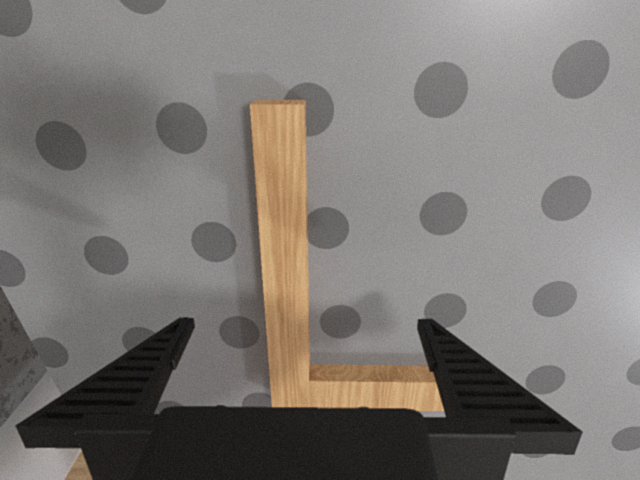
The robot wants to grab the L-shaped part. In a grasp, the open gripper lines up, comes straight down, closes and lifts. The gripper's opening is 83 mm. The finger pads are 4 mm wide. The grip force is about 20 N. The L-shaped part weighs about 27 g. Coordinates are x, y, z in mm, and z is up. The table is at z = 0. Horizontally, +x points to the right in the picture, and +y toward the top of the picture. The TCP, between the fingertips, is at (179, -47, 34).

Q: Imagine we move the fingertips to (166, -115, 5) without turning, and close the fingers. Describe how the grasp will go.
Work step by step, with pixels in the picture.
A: Open fingertips: (202, 396) and (366, 397)
Their height above the table: 5 mm
Way in: a finger hits the L-shaped part at (368, 404).
Answer: A finger hits the L-shaped part on the way in.

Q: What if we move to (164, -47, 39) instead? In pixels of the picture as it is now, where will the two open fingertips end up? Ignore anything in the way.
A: (149, 329) and (377, 330)

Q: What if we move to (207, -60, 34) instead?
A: (270, 350) and (486, 352)

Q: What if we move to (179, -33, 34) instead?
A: (189, 289) and (421, 290)

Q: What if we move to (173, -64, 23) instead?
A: (193, 337) and (393, 338)

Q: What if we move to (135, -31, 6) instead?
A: (105, 249) and (302, 249)

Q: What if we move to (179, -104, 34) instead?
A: (211, 428) and (403, 430)
